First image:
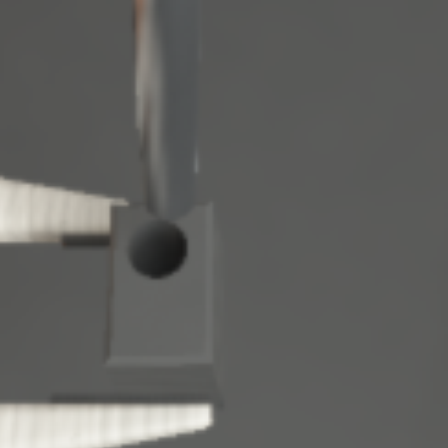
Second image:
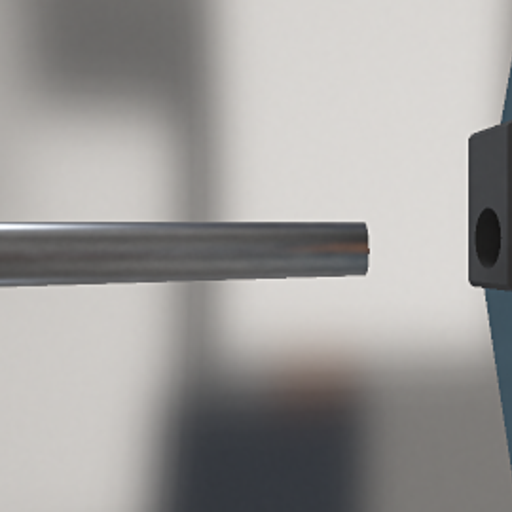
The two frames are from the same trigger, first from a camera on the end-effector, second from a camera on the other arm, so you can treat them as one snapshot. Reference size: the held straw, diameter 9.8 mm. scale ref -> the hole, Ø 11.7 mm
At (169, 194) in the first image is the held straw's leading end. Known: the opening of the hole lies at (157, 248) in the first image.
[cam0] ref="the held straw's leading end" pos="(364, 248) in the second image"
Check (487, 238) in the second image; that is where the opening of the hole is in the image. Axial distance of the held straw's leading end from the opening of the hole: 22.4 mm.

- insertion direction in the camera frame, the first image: [0.09, 0.56, 0.83]
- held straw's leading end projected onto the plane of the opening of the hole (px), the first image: (181, 238)
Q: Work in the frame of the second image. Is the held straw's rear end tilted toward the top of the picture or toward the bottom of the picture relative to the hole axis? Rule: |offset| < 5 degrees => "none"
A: none
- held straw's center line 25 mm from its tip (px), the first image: (168, 136)
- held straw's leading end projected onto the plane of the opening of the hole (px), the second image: (477, 248)
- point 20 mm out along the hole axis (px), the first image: (145, 210)
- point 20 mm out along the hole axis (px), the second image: (384, 237)
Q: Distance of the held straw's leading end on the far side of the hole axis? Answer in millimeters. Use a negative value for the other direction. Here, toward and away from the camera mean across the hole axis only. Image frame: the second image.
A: 4
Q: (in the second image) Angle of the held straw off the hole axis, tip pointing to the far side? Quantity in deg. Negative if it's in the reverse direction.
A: -5
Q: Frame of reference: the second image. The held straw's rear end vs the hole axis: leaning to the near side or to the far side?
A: far side
